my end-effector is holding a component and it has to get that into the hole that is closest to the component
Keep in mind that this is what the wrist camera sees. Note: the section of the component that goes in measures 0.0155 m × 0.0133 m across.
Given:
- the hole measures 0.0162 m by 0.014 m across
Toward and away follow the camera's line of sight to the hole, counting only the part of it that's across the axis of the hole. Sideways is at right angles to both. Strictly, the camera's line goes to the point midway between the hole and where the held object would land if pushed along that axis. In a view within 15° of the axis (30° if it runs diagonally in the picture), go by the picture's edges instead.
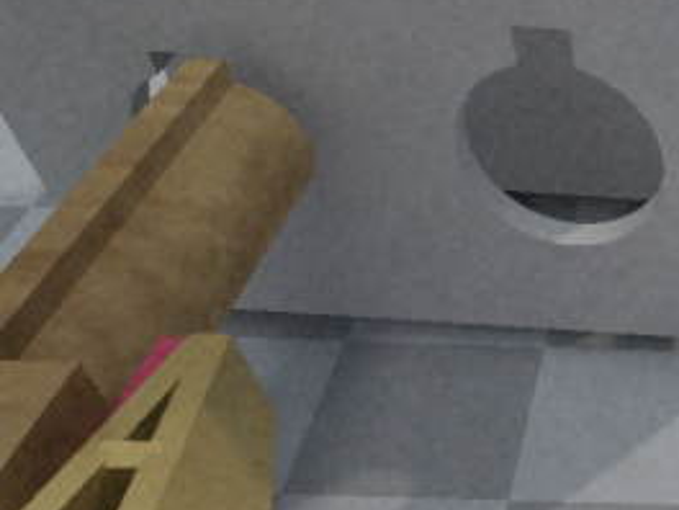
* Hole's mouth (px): (206, 137)
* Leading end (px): (248, 136)
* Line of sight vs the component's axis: 43°
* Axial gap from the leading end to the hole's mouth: 1.4 mm
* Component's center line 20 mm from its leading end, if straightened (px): (159, 261)
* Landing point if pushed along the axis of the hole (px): (253, 129)
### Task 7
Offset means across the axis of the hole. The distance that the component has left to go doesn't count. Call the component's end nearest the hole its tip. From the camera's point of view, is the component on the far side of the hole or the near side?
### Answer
The near side
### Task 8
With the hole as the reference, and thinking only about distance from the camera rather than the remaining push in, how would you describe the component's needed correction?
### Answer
Further from the camera
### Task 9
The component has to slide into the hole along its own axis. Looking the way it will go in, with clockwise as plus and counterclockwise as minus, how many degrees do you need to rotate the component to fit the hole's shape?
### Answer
+3°
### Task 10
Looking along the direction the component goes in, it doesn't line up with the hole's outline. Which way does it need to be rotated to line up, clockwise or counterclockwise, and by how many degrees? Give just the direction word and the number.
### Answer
clockwise 3
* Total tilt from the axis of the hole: 0°
